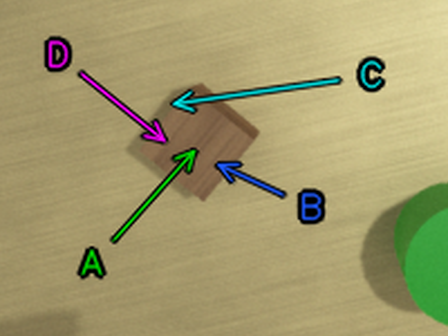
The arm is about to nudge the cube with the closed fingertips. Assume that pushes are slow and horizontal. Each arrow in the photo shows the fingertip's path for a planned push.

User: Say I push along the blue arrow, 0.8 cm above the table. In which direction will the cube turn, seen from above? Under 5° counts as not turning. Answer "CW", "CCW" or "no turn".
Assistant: CW
